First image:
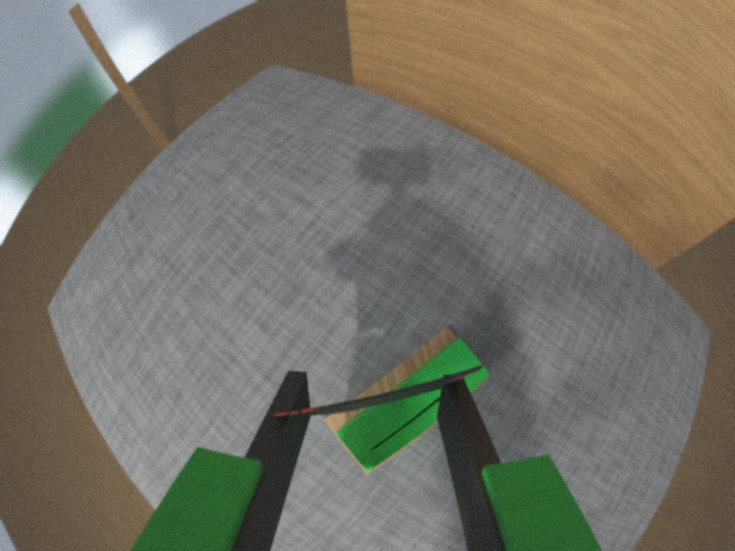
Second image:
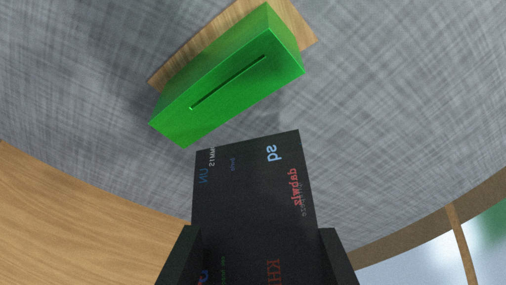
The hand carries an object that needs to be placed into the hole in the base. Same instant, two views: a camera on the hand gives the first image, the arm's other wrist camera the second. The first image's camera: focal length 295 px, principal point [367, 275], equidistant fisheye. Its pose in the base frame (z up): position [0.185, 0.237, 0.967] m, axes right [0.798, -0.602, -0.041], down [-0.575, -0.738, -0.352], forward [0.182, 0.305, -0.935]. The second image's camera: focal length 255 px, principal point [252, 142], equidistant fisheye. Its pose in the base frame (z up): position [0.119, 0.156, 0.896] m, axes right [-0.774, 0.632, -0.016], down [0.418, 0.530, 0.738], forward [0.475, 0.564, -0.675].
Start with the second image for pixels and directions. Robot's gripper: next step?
Swing the object's tail end 5° left and 4° to the near side, pivoting on its tip. Roll it 24° counterclockwise, as seen from its tail end. Shift the object 14.2 mm left and 14.0 mm to the near side. Then push it straight in.
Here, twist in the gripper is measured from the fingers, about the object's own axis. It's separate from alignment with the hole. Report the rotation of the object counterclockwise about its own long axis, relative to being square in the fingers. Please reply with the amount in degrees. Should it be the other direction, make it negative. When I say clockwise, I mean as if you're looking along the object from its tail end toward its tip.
14
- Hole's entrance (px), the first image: [407, 424]
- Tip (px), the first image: [389, 401]
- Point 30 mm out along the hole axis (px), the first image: [412, 432]
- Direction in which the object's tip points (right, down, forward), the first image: [0.11, 0.43, 0.90]
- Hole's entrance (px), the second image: [224, 83]
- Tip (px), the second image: [245, 140]
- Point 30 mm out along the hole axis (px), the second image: [217, 121]
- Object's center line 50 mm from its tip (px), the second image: [250, 238]
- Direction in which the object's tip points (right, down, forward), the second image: [-0.06, -0.79, 0.61]
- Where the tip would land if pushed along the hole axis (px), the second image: [247, 106]
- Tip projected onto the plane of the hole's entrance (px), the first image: [388, 398]
